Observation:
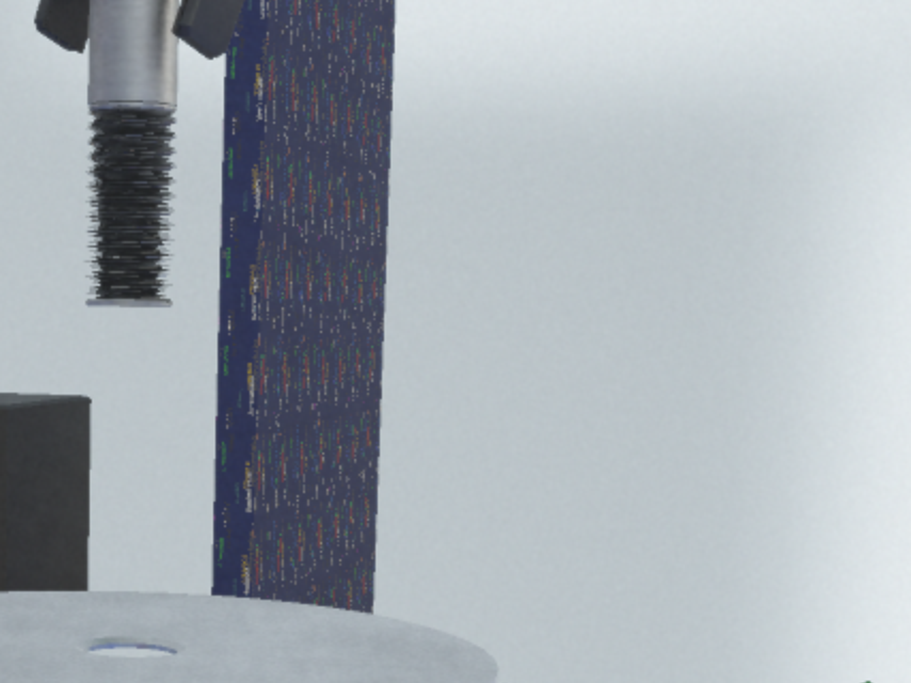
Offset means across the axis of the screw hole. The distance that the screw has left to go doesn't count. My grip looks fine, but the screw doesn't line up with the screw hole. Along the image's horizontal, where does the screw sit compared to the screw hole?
To the left of it.
